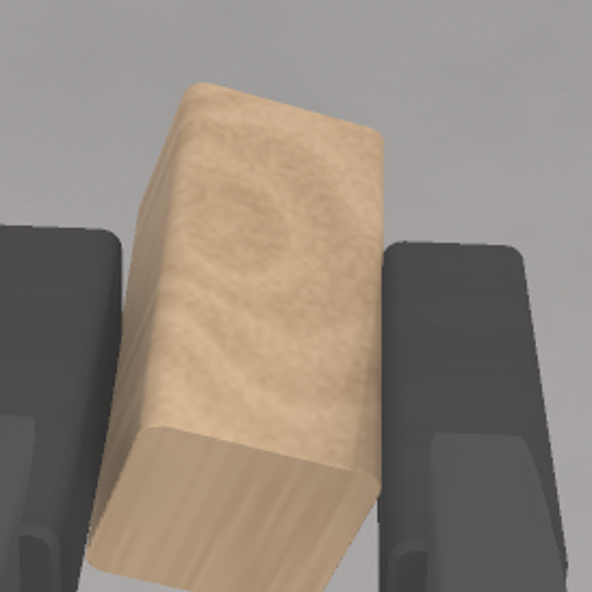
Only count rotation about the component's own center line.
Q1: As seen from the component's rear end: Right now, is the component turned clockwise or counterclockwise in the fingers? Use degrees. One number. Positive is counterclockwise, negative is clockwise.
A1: -17
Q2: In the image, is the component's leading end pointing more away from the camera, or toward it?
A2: Away
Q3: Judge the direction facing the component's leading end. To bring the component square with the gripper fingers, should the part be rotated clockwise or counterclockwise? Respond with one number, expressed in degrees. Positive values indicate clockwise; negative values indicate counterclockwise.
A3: 17
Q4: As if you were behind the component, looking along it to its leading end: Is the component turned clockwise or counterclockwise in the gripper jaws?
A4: Clockwise
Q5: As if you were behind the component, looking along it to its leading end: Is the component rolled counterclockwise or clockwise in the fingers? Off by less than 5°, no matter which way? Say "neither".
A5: Clockwise
